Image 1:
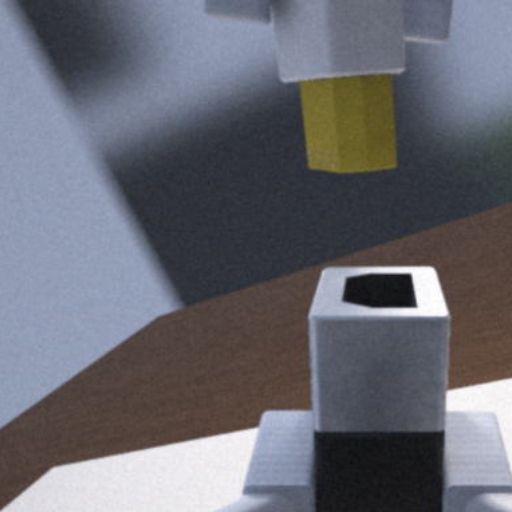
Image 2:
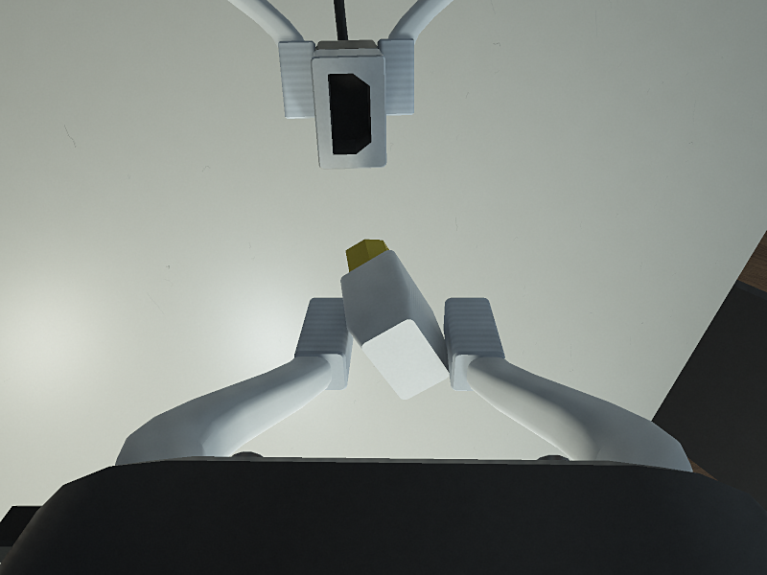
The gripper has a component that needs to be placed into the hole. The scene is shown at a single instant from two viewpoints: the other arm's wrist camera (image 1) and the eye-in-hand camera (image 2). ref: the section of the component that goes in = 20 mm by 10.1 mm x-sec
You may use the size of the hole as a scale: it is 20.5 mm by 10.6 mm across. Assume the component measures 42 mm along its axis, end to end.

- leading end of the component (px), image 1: (347,167)
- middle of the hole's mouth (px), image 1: (379,288)
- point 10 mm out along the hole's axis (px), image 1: (379,220)
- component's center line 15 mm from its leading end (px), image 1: (340,81)
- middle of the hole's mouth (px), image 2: (350,115)
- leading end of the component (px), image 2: (379,267)
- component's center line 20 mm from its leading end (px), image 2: (390,305)
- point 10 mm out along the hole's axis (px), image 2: (351,124)
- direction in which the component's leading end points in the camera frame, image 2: [-0.14, -0.50, 0.86]
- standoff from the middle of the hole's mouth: 13.6 mm
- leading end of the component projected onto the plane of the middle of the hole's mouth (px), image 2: (376,246)
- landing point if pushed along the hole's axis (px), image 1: (348,239)
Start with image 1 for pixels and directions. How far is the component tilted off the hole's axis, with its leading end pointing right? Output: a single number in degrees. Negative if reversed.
4
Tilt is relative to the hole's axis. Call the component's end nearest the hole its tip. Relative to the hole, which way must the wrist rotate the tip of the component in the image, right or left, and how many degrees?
Left, 4 degrees
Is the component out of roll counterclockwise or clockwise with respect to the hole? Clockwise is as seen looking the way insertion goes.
counterclockwise
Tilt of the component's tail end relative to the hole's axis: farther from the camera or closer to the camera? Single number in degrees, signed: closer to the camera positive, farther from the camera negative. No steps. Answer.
0
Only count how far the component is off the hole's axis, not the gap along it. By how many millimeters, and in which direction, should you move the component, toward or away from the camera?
38.6 mm toward the camera
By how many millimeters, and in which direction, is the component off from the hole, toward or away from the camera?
38.6 mm away from the camera
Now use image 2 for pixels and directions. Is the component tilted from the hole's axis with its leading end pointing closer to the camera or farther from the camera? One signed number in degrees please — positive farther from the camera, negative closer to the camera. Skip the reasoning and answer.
0
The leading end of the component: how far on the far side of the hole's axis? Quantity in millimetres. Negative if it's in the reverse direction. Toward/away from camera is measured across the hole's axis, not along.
38.8
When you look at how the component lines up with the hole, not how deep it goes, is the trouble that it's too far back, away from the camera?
Yes
